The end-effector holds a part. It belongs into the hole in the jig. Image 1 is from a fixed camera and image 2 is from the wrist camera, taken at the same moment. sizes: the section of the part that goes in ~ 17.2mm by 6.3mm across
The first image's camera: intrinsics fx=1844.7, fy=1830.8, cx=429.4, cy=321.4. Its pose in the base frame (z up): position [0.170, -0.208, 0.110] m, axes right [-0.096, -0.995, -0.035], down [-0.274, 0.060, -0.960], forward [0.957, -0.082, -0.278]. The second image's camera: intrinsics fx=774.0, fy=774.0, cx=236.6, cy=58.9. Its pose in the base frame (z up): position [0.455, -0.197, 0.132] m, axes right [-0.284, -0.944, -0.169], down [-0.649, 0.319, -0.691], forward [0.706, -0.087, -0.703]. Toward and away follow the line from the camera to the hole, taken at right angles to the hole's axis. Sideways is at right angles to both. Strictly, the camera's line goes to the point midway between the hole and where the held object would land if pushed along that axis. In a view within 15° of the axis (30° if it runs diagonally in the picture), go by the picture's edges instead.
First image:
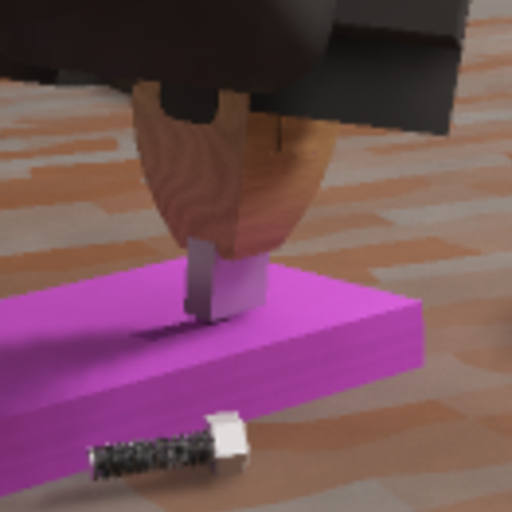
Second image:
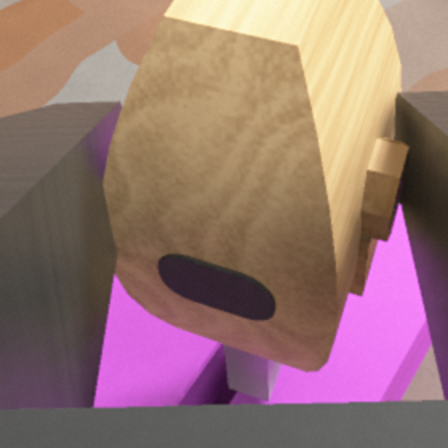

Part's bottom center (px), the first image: (225, 310)
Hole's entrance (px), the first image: (180, 326)
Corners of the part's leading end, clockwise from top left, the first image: (185, 314), (238, 299), (263, 305), (211, 321)
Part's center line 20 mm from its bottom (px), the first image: (232, 208)
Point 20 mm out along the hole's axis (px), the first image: (172, 224)
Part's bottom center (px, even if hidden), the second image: (267, 344)
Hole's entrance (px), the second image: (220, 378)
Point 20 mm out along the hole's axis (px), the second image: (193, 319)
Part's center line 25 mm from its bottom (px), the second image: (265, 258)
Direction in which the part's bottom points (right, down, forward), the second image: [0.04, 0.72, 0.69]
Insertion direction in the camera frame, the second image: [0.17, 0.69, 0.70]
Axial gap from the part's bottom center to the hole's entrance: 2 mm
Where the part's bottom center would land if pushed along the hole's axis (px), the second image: (269, 351)
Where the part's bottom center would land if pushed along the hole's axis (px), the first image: (226, 321)
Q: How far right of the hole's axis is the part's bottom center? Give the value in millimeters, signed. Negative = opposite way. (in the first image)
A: 9
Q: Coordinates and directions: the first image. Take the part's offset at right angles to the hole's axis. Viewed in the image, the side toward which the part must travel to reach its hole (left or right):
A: Left
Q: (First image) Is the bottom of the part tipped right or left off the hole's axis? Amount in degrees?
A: 7.4 degrees left
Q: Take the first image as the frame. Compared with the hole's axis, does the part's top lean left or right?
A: Right
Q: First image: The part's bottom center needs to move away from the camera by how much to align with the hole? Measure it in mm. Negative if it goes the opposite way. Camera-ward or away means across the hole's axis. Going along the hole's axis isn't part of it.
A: -1
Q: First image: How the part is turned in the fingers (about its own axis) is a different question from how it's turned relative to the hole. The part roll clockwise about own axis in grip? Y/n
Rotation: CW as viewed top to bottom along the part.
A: Yes
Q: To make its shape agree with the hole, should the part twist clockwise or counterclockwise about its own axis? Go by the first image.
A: Clockwise
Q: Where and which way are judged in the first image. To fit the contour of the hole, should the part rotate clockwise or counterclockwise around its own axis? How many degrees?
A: 15.6 degrees clockwise
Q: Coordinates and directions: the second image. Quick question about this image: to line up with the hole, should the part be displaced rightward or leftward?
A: It should be displaced leftward.
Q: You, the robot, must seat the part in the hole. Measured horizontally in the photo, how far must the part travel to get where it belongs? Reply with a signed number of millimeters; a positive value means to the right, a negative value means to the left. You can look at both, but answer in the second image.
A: -9 mm
